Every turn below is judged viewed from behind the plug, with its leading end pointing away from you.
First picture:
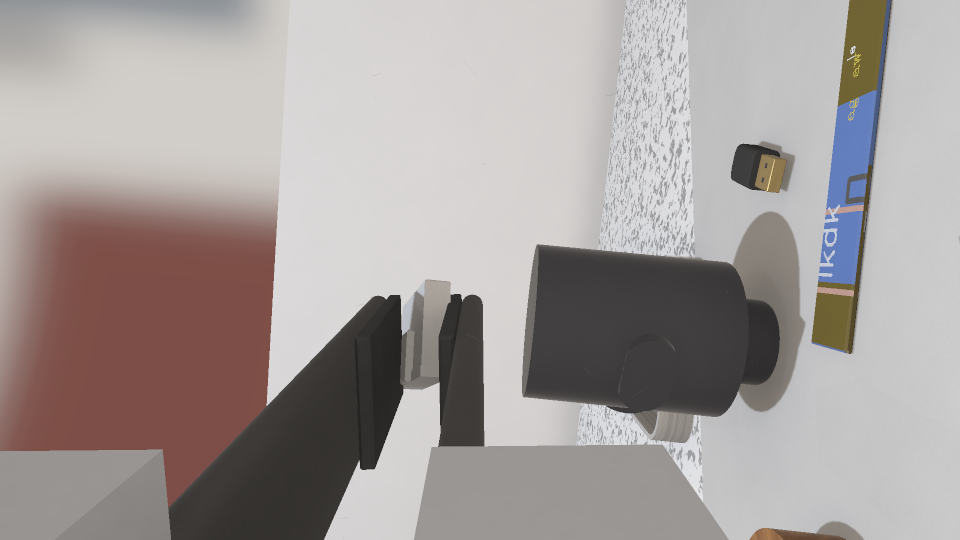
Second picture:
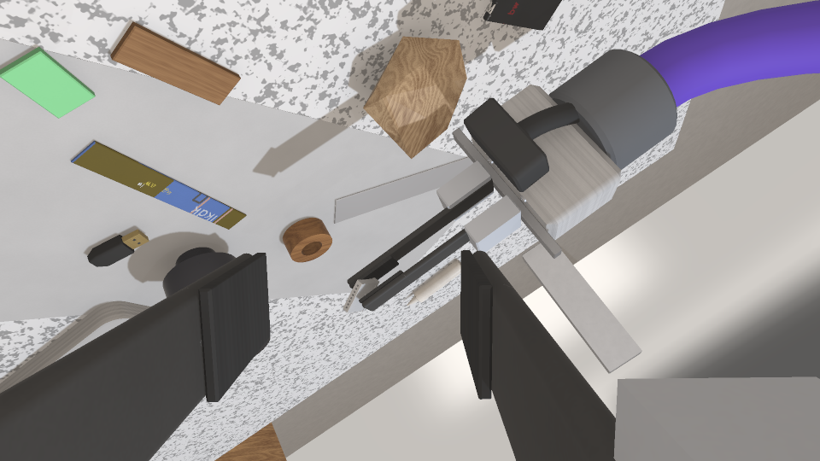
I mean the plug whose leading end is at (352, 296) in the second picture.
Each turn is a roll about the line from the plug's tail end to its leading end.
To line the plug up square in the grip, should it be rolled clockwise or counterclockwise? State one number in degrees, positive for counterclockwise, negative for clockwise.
17.7

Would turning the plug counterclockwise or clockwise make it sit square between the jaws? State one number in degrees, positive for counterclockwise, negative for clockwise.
17.7
